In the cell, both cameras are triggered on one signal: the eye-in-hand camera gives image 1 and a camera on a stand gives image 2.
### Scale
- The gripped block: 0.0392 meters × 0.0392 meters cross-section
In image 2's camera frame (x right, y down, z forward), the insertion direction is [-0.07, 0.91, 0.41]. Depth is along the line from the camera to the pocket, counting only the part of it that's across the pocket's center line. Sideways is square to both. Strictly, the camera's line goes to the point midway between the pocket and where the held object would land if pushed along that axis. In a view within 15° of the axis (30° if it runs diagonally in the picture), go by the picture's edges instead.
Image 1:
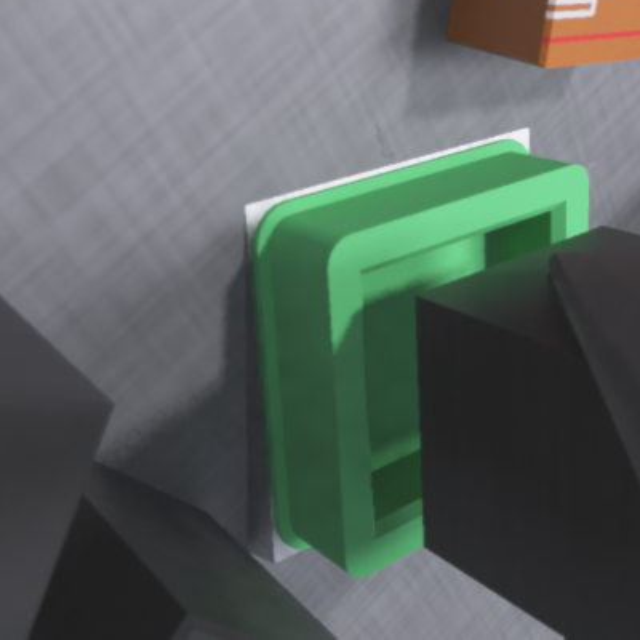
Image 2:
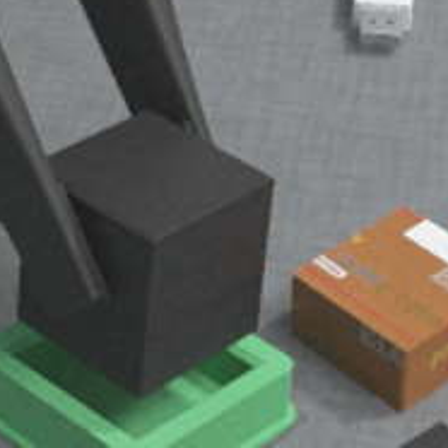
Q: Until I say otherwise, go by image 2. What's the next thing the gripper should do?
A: It's lined up and straight, so slide it straight in.
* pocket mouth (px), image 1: (473, 364)
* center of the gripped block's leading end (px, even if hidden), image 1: (510, 379)
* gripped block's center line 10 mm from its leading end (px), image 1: (564, 402)
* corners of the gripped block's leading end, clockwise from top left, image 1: (415, 297), (593, 231), (589, 446), (423, 535)
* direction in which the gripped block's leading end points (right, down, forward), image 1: [-0.58, -0.20, 0.79]
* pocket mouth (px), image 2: (133, 355)
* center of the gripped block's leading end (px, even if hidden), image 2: (137, 328)
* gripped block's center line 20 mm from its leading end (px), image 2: (143, 254)
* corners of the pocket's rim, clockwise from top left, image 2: (11, 349), (131, 284), (256, 361), (136, 434)
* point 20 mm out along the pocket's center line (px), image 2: (140, 283)
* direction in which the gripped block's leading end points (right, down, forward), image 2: [-0.07, 0.91, 0.41]
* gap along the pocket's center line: 7.6 mm
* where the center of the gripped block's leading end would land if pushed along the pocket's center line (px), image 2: (134, 355)
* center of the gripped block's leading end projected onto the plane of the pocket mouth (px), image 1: (473, 363)

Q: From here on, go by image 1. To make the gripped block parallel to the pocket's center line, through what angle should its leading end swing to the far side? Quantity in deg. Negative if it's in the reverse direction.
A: 0
